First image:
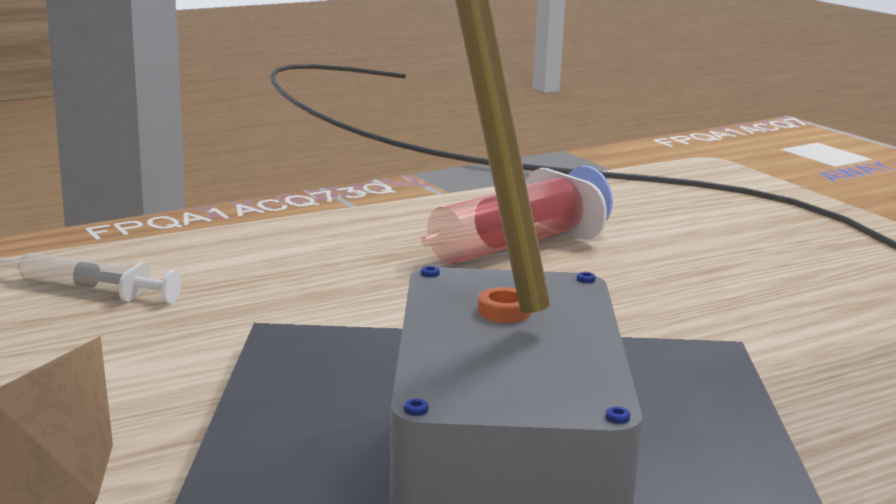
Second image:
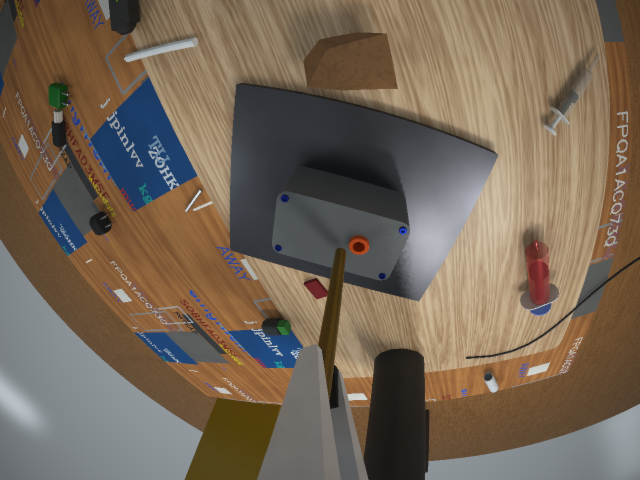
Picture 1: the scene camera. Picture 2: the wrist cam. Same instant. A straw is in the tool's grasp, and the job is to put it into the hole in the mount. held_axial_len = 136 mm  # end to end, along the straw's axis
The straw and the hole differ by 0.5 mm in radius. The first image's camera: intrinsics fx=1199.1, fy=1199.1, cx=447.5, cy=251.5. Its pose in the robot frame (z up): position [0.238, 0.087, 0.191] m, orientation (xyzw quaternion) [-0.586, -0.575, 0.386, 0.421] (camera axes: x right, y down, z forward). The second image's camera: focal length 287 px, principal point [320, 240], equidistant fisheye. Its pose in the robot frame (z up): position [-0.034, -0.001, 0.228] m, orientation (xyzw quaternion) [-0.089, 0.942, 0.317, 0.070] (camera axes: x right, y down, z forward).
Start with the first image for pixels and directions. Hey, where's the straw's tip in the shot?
[535, 306]
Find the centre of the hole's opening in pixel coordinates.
[505, 296]
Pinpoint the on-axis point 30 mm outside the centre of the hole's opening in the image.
[510, 185]
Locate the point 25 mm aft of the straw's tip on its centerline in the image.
[515, 212]
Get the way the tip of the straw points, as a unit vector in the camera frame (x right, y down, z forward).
[0.21, 0.92, 0.32]
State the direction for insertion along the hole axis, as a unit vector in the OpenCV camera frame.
[-0.03, 0.94, 0.35]
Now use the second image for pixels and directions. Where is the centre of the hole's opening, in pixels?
[358, 247]
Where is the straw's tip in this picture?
[340, 252]
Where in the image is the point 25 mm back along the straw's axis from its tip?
[338, 270]
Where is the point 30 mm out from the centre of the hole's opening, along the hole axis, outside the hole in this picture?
[354, 277]
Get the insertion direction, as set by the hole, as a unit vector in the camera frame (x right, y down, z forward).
[0.19, -0.59, 0.79]
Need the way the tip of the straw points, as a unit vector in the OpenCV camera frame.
[0.12, -0.39, 0.91]
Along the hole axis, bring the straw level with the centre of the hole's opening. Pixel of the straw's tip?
[341, 250]
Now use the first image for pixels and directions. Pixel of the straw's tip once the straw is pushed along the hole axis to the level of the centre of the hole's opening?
[534, 314]
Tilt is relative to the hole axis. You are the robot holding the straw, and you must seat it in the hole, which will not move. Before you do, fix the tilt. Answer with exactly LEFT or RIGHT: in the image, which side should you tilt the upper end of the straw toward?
RIGHT
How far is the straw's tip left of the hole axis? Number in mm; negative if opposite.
-8
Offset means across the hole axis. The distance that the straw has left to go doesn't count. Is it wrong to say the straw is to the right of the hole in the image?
No
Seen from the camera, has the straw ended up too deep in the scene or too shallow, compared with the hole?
Too shallow
